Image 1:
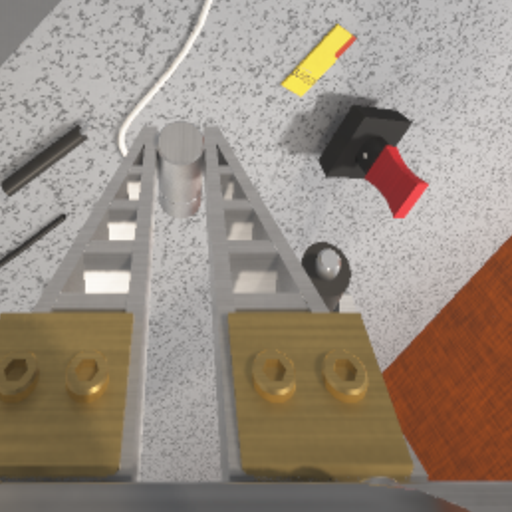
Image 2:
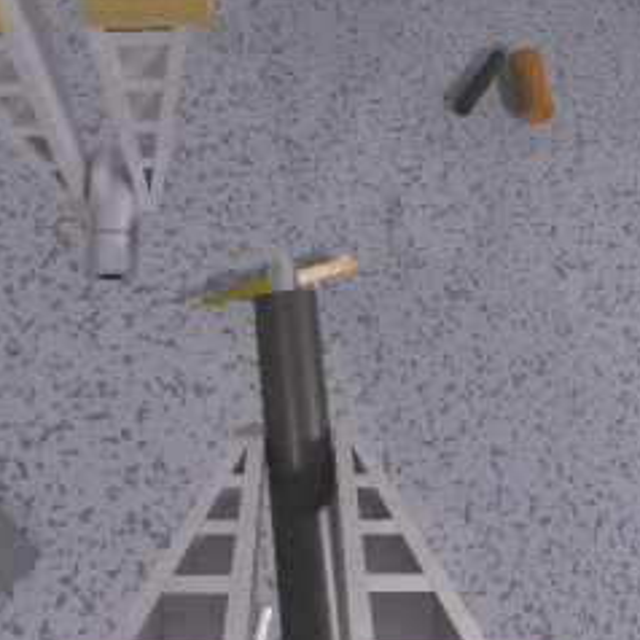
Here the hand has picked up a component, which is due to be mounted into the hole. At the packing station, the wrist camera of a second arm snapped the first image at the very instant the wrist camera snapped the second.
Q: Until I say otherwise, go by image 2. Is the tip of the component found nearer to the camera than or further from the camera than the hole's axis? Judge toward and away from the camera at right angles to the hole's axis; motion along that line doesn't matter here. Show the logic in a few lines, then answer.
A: Image 2: tip at (281,256), hole at (111,276)
Image 1: tip at (330,259), hole at (180,197)
Let g be the gap along the axis, d the offset away from image 2's camera, and s the offset to the right in image 2
s ≈ 29.2 mm
In image 2 it looks -3.5 mm out along the axis: 0.98 g + 0.19 d - 0.02 s = -3.5
In image 1 it looks 11.7 mm out along the axis: 0.42 g - 0.9 d - 0.13 s = 11.7
Solving: g = 0.3 mm, d = -17.1 mm
So: nearer
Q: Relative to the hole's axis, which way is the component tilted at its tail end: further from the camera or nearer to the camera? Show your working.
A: If it were straight, the component would be seen about 78° from end-on
It's seen about 82° from end-on
Its tail end leans 82 - 78 = 4° further from the camera, so its tip points nearer to the camera
So: further
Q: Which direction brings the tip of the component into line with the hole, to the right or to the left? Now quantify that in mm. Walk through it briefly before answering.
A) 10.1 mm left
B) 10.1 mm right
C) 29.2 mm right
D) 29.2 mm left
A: Tip at (281,256), hole at (111,276)
Gap along the axis ≈ 0.3 mm
Pushed straight in, it lands at (281,254)
Its miss has a component of 169.8 px to the right
Scale that way ≈ 5.81 px/mm
Offset = 169.8 / 5.81 = 29.2 mm
So: D
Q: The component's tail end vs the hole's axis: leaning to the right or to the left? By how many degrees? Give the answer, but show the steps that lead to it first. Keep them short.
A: Tip at (281,256)
50 mm back along its center line: (311,583)
If it were straight, that would be at (292,592)
The difference has a component of 22.1 px to the right
At about 6.68 px/mm, that's 22.1 / 6.68 = 3.3 mm
Its tail end leans asin(3.3 / 50) = 4° that way, so its tip points to the left
So: right, 4°
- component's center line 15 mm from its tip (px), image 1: (320,279)
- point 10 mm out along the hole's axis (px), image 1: (180,217)
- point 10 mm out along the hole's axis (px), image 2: (108,332)
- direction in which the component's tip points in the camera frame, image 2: [-0.10, -0.97, 0.22]
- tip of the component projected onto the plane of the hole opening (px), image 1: (330,258)
